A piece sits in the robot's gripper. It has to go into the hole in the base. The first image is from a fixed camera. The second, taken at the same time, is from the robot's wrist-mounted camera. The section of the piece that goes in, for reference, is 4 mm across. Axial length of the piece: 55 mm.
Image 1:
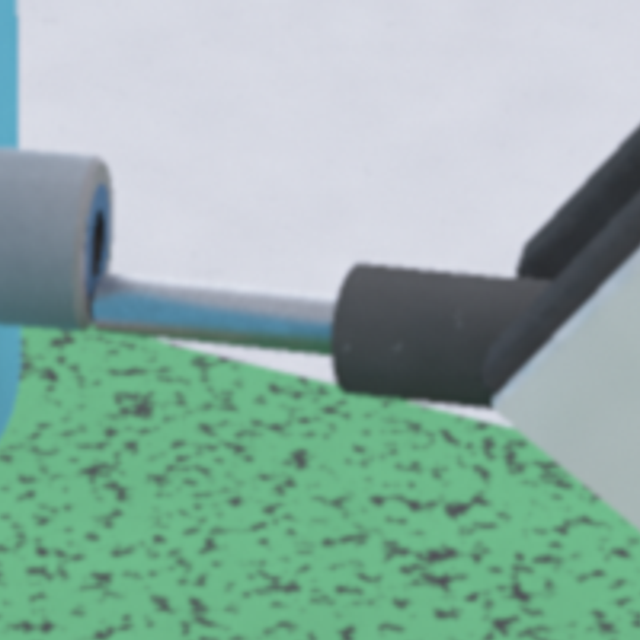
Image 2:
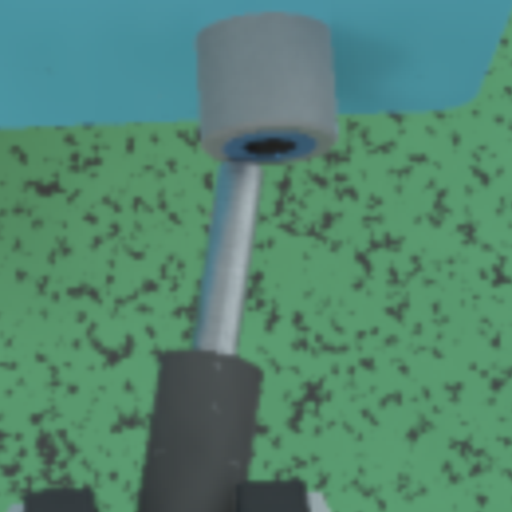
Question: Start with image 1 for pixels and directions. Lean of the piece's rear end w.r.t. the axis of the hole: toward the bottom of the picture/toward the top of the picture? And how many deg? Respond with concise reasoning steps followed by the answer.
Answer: Leading end at (96, 302)
20 mm back along its center line: (383, 331)
If it were straight, that would be at (398, 326)
The difference has a component of 6.3 px toward the bottom of the picture
At about 15.35 px/mm, that's 6.3 / 15.35 = 0.4 mm
Its rear end leans asin(0.4 / 20) = 1° that way, so its leading end points toward the top of the picture
So: 1° down
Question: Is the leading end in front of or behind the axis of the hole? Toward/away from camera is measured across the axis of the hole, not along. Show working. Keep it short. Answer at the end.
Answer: Image 1: leading end at (96, 302), hole at (97, 244)
Image 2: leading end at (242, 163), hole at (269, 146)
Let g be the gap along the axis, d the offset away from image 1's camera, and s the offset downward in image 1
s ≈ 3.8 mm
In image 1 it looks 0.3 mm out along the axis: 0.98 g + 0.19 d = 0.3
In image 2 it looks -2.4 mm across the axis (right is positive): 0.89 d - 0.46 s = -2.4
Solving: g = 0.4 mm, d = -0.7 mm
So: In front
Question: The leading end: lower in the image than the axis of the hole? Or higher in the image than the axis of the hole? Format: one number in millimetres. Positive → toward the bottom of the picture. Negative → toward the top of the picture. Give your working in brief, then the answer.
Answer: Leading end at (96, 302), hole at (97, 244)
Gap along the axis ≈ 0.4 mm
Pushed straight in, it lands at (90, 301)
Its miss has a component of 57.7 px toward the bottom of the picture
Scale that way ≈ 15.13 px/mm
Offset = 57.7 / 15.13 = 3.8 mm
So: 3.8
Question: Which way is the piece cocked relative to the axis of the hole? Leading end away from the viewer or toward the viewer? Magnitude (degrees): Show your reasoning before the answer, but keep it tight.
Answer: If it were straight, the piece would be seen about 79° from end-on
It's seen about 67° from end-on
Its rear end leans 79 - 67 = 12° toward the viewer, so its leading end points away from the viewer
So: 12° away
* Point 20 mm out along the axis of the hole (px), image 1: (397, 267)
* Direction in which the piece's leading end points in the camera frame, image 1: [-0.95, -0.09, 0.30]
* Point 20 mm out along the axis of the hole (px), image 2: (284, 381)
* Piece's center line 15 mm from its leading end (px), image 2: (217, 330)
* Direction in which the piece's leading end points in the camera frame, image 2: [0.16, -0.88, 0.44]
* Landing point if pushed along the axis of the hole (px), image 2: (242, 159)
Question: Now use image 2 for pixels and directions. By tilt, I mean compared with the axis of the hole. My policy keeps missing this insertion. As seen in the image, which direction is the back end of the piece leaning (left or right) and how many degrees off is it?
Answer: Left, 11 degrees
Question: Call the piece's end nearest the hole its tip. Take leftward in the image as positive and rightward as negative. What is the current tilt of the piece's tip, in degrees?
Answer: -11°
